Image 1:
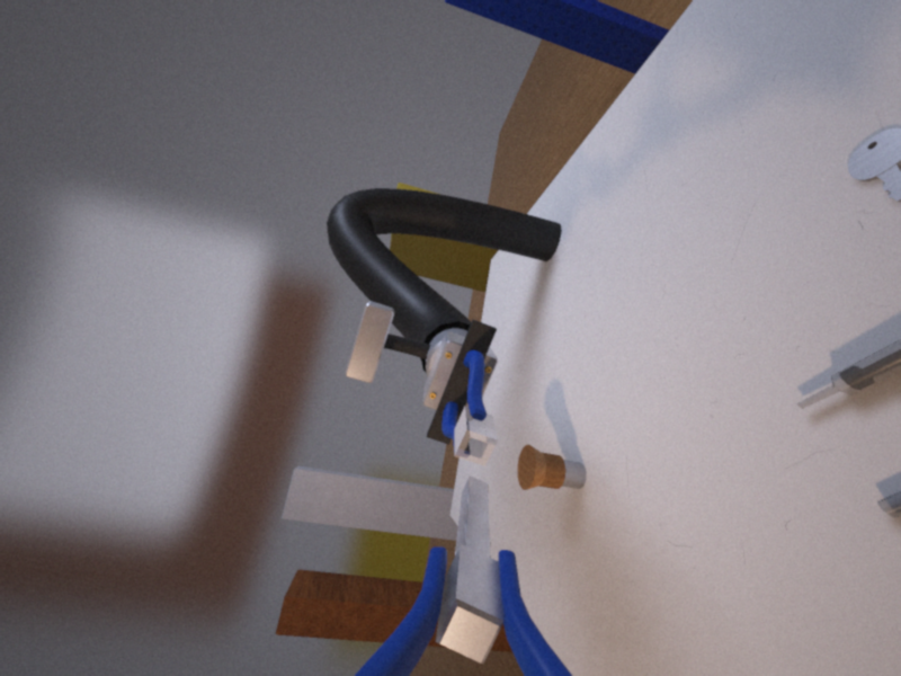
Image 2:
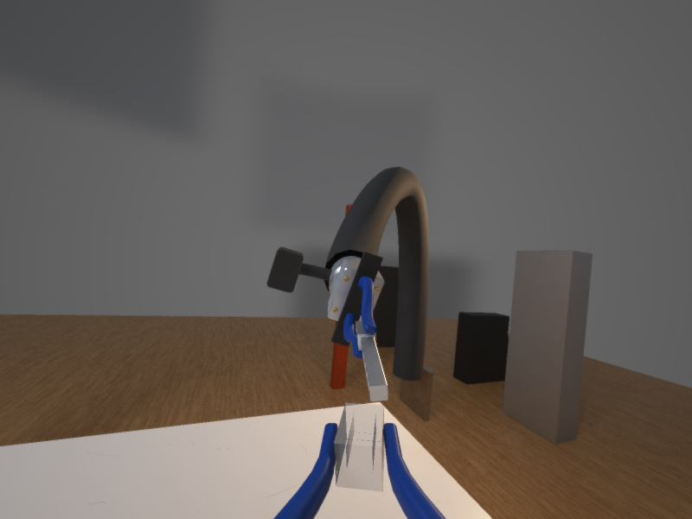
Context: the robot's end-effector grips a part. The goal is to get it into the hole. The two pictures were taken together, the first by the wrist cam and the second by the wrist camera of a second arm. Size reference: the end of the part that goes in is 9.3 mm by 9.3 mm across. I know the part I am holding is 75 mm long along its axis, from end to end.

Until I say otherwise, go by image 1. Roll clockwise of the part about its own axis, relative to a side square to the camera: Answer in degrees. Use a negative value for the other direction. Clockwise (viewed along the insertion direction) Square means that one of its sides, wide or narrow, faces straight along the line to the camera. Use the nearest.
+21
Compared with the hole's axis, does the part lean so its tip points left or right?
right
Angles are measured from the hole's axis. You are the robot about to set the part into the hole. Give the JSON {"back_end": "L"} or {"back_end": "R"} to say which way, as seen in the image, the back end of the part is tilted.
{"back_end": "L"}
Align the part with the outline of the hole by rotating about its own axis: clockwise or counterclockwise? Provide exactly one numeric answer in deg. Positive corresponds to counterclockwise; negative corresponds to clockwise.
+1
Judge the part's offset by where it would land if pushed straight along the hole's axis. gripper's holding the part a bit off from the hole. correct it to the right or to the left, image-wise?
to the right
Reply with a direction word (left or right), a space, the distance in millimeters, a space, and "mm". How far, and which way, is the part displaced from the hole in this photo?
left 3 mm
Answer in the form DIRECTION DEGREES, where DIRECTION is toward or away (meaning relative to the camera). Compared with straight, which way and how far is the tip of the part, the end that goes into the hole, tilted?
away 15
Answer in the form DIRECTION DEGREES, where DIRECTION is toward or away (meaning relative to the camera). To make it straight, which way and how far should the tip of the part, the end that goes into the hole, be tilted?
toward 15
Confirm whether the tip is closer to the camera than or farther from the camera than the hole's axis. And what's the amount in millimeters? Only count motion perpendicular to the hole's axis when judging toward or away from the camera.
4 mm farther
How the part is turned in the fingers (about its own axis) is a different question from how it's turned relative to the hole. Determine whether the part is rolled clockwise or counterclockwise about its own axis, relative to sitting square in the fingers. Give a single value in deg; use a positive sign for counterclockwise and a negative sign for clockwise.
-24
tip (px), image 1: (474, 488)
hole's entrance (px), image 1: (476, 448)
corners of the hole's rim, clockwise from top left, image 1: (470, 437), (488, 443), (481, 458), (463, 453)
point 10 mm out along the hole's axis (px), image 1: (477, 460)
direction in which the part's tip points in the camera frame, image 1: [0.08, -0.08, 0.99]
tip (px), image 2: (379, 393)
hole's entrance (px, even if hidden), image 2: (365, 422)
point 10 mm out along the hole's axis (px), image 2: (367, 408)
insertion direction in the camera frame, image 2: [-0.16, 0.07, -0.98]
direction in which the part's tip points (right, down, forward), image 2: [0.04, 0.23, -0.97]
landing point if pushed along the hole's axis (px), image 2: (376, 422)
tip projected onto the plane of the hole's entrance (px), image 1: (471, 456)
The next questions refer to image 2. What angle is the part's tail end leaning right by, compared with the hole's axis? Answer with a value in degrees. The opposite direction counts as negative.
-13
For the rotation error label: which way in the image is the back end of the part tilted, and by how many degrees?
Left, 13°
